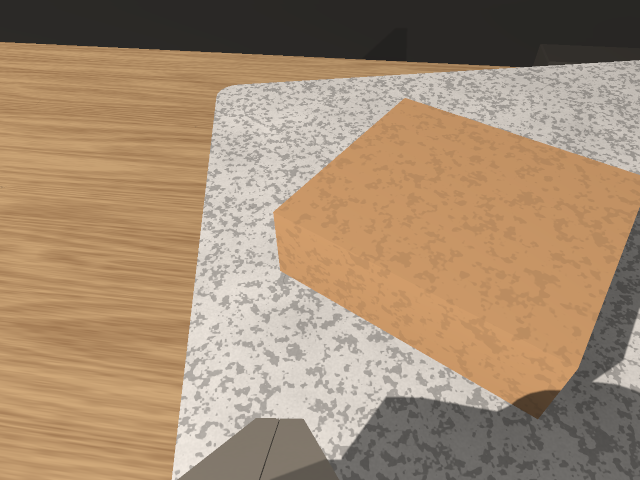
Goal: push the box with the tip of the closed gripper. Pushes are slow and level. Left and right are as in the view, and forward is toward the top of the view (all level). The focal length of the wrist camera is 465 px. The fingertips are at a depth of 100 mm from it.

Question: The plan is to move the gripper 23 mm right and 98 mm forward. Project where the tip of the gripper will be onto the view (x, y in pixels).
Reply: (360, 166)

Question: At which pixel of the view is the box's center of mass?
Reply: (458, 226)

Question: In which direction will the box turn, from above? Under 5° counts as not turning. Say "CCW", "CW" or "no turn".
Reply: CW

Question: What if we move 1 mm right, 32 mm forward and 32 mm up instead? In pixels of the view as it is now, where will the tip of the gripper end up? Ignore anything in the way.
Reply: (281, 238)
